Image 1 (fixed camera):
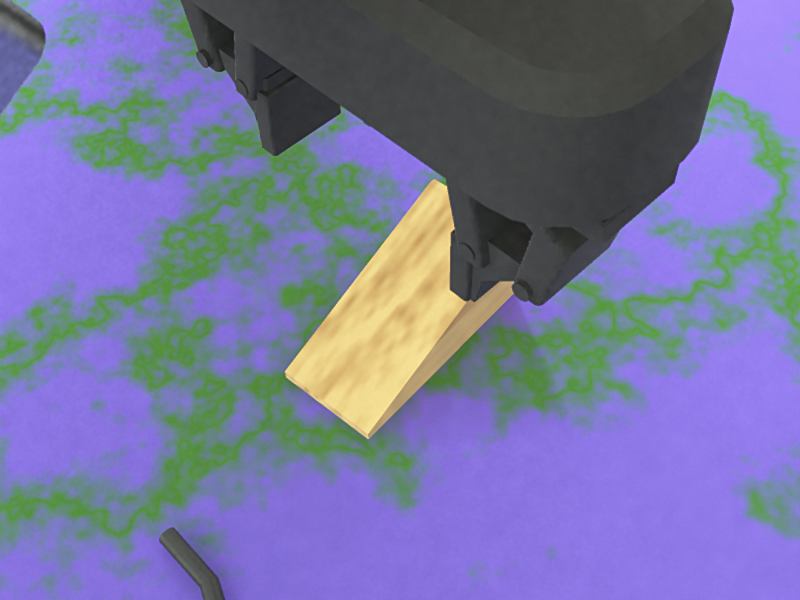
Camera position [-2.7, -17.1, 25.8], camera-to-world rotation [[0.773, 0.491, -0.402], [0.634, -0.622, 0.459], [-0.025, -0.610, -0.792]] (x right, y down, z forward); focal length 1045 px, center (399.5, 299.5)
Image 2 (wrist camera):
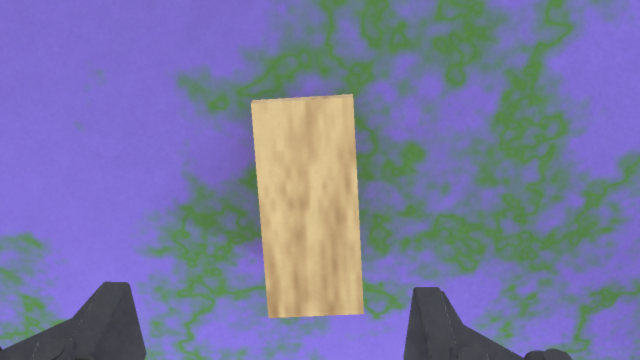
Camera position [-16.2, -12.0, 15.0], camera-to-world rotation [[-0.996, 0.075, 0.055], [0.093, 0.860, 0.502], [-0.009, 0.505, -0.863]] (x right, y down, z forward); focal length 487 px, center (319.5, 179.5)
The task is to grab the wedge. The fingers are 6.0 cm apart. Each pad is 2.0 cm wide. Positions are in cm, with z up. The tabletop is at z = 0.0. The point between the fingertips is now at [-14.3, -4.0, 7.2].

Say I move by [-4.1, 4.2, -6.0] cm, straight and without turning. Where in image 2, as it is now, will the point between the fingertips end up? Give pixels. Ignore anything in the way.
[415, 272]

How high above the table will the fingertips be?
1.2 cm

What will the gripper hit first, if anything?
The wedge
